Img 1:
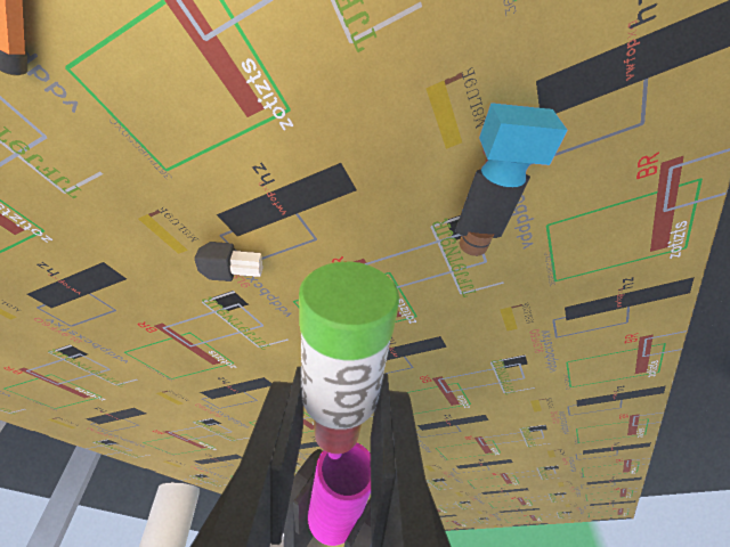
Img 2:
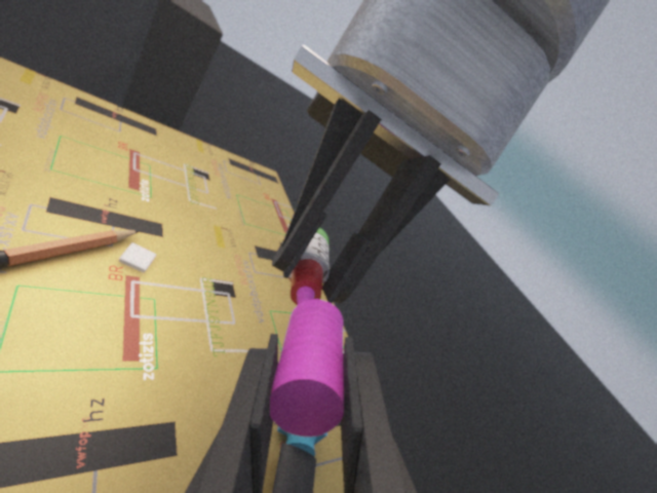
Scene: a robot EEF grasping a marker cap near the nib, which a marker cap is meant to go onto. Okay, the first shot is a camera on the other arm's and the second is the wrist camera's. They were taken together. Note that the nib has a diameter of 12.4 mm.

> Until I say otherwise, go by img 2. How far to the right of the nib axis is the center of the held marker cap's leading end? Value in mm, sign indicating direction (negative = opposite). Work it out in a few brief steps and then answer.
Leading end at (316, 322), nib at (303, 312)
Gap along the axis ≈ 4.9 mm
Pushed straight on, it lands at (316, 313)
Its miss has a component of 12.7 px to the right
Scale that way ≈ 3.1 px/mm
Offset = 12.7 / 3.1 = 4.1 mm
Answer: 4.1

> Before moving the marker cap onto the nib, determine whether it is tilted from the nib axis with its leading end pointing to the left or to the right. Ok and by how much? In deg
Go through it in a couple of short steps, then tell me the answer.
Leading end at (316, 322)
30 mm back along its center line: (307, 396)
If it were straight, that would be at (313, 401)
The difference has a component of 6.6 px to the left
At about 4.38 px/mm, that's 6.6 / 4.38 = 1.5 mm
Its back end leans asin(1.5 / 30) = 3° that way, so its leading end points to the right
Answer: Right, 3°

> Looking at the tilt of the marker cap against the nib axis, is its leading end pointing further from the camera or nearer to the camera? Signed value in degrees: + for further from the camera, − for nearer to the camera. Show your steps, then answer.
Leading end at (316, 322)
30 mm back along its center line: (307, 396)
If it were straight, that would be at (313, 401)
The difference has a component of 4.6 px nearer to the camera
At about 3.24 px/mm, that's 4.6 / 3.24 = 1.4 mm
Its back end leans asin(1.4 / 30) = 3° that way, so its leading end points further from the camera
Answer: 3

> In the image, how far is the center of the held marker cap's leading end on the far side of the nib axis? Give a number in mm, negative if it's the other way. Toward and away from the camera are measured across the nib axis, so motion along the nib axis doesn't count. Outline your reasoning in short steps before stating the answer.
Img 2: leading end at (316, 322), nib at (303, 312)
Img 1: leading end at (346, 468), nib at (335, 452)
Let g be the gap along the axis, d the offset away from img 2's camera, and s the offset to the right in img 2
s ≈ 4.1 mm
In img 2 it looks 2.8 mm out along the axis: 0.57 g + 0.82 d - 0.03 s = 2.8
In img 1 it looks 3.8 mm out along the axis: 0.43 g - 0.79 d + 0.44 s = 3.8
Solving: g = 4.9 mm, d = 0.1 mm
Answer: 0.1

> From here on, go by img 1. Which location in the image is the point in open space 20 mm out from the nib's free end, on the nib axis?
(332, 483)

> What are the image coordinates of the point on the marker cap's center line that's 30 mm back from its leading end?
(334, 511)

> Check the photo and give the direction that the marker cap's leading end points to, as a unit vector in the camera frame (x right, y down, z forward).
[0.16, -0.77, -0.61]

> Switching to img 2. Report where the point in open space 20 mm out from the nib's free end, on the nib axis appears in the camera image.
(299, 355)

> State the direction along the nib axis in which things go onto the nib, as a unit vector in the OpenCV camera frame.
[-0.01, -0.40, 0.92]

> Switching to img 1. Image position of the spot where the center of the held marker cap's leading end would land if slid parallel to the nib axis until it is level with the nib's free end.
(348, 460)
